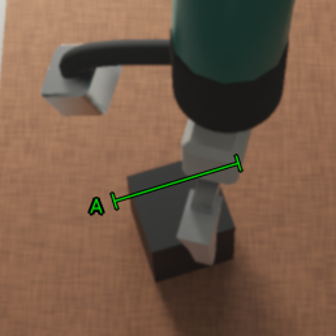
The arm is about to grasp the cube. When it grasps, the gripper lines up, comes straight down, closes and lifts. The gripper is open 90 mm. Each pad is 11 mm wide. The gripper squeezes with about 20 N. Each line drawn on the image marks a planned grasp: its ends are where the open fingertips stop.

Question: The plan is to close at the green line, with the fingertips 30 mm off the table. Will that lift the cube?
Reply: Yes
